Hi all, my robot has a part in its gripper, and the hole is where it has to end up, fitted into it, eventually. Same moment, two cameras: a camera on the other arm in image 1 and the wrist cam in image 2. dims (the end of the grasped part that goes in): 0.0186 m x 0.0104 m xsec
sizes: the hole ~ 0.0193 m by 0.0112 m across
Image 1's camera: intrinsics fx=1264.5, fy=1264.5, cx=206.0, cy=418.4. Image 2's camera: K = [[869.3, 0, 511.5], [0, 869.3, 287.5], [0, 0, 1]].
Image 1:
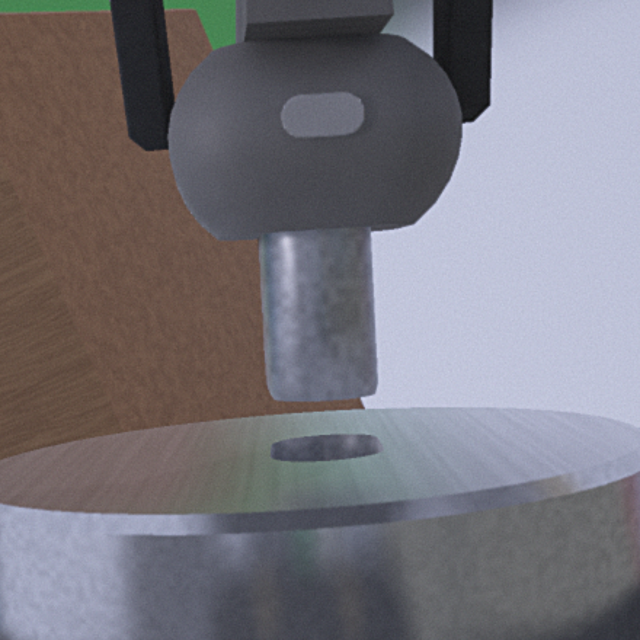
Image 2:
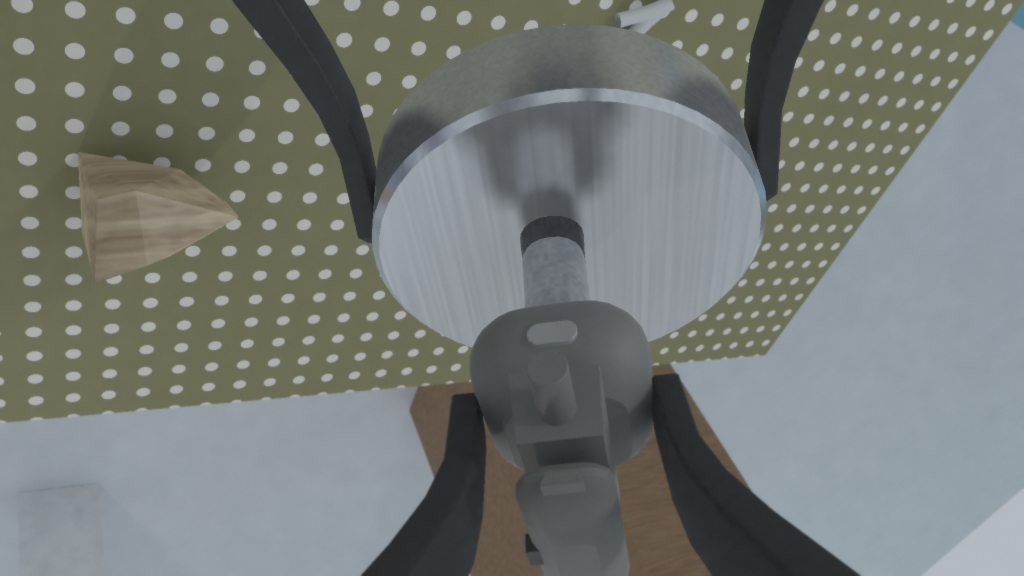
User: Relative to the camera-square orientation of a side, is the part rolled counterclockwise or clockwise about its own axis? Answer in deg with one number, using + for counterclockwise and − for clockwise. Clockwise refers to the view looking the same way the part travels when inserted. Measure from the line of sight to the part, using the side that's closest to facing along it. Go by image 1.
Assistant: 5
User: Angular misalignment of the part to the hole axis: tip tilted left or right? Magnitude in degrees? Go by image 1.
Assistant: Left, 1 deg
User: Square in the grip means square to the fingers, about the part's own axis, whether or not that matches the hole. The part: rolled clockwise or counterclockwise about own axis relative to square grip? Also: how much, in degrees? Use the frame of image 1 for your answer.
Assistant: Counterclockwise, 4 deg
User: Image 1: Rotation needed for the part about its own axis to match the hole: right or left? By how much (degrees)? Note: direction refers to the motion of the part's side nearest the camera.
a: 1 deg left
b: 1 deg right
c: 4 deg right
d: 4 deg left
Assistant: d
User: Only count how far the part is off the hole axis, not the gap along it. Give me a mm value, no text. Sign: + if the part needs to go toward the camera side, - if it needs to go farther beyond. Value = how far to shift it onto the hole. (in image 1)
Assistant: -2
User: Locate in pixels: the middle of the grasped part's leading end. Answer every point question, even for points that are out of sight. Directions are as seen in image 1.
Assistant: (320,392)
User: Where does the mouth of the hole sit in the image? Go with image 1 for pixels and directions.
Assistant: (325,446)
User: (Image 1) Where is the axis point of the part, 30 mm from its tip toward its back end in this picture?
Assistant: (304,84)
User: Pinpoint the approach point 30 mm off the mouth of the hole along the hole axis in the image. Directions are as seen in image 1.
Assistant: (304,146)
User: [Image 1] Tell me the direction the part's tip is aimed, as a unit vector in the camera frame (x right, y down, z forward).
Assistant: [0.06, 0.99, 0.11]
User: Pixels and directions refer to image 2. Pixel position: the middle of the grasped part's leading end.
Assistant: (555,271)
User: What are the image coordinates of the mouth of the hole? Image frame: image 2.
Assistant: (553,253)
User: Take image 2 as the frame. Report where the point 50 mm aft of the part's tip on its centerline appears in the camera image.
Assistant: (578,552)
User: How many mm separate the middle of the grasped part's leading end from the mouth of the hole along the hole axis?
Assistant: 6 mm
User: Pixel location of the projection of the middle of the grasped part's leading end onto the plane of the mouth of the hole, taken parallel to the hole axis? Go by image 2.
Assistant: (553,246)
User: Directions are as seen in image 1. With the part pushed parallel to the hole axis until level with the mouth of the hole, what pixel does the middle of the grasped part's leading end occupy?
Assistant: (324,449)
